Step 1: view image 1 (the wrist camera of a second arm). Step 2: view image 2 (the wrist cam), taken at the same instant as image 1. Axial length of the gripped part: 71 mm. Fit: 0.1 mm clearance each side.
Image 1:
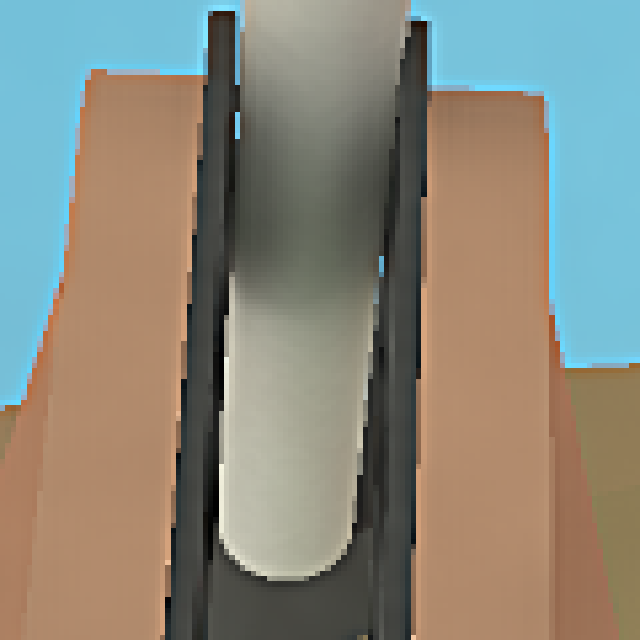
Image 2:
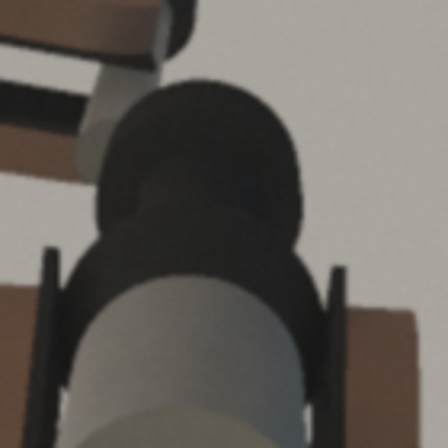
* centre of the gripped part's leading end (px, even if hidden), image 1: [291, 389]
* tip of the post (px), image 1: [285, 521]
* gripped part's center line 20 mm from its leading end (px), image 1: [275, 603]
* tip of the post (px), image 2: [111, 155]
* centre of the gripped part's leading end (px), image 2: [201, 175]
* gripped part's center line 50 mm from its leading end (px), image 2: [187, 386]
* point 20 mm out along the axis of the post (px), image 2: [95, 221]
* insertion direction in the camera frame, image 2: [-0.01, -0.35, 0.94]
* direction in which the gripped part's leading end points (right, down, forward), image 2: [-0.01, -0.35, 0.94]
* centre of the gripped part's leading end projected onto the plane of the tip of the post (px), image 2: [201, 173]
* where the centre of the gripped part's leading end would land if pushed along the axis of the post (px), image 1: [292, 381]
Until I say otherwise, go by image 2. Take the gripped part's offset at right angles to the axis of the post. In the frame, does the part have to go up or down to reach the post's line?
It has to go up in the frame.
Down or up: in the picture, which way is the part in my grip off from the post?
down
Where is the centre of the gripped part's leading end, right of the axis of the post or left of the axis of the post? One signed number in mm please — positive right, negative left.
7.5
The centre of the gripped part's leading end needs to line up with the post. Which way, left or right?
left
